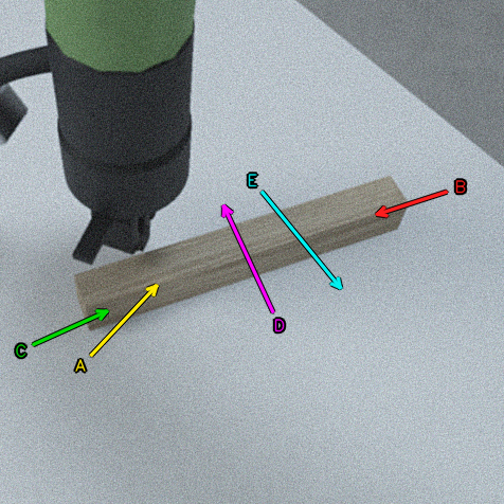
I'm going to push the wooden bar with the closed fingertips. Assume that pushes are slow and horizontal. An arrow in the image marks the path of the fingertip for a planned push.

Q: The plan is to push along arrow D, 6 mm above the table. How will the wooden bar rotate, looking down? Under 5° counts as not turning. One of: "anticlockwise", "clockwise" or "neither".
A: anticlockwise
